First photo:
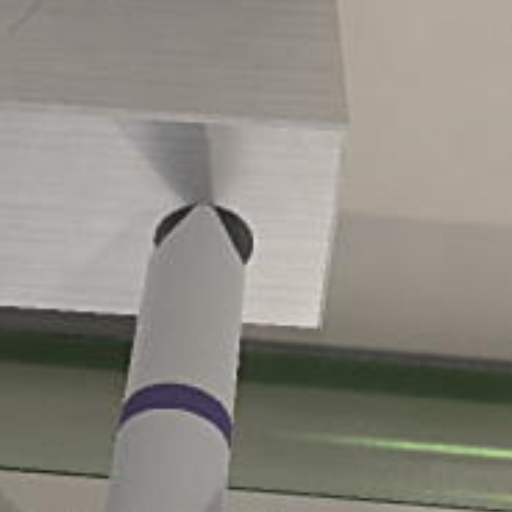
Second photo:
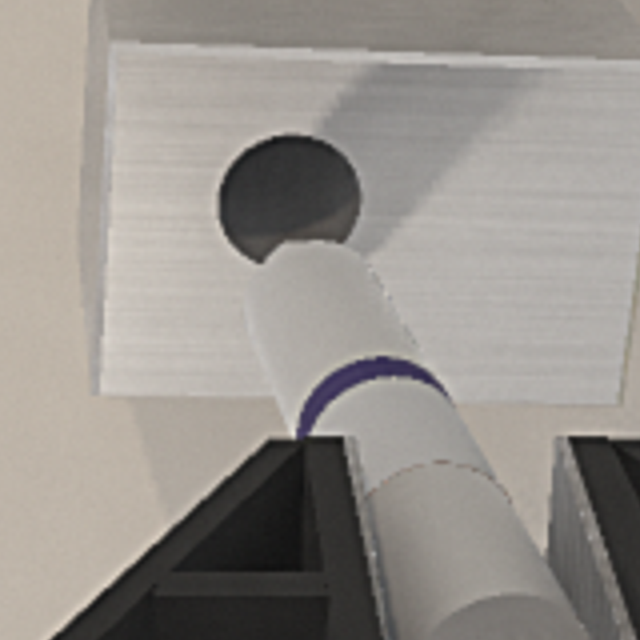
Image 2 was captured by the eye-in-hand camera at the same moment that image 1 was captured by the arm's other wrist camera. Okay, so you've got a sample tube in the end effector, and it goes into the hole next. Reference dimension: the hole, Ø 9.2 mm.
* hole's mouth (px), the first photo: (203, 243)
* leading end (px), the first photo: (204, 213)
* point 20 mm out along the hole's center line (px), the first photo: (199, 408)
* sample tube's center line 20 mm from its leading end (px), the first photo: (181, 378)
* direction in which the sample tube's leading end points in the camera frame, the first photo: [0.14, -0.52, 0.85]
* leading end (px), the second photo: (287, 258)
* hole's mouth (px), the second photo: (289, 202)
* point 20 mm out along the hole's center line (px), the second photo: (332, 337)
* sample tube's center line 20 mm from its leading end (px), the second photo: (356, 393)
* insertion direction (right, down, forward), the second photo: [-0.07, -0.36, 0.93]
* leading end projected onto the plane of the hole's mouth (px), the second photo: (287, 256)
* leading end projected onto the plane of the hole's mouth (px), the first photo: (204, 211)
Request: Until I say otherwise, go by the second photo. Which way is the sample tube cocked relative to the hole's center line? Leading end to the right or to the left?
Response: left
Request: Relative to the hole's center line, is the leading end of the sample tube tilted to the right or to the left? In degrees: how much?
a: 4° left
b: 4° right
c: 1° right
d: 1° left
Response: a
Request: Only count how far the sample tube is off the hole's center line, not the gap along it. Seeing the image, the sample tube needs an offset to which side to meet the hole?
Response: The right
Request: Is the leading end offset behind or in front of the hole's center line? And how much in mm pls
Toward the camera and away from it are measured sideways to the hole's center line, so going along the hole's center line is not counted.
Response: 3.6 mm behind
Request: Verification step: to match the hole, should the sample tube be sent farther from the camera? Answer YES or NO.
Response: NO
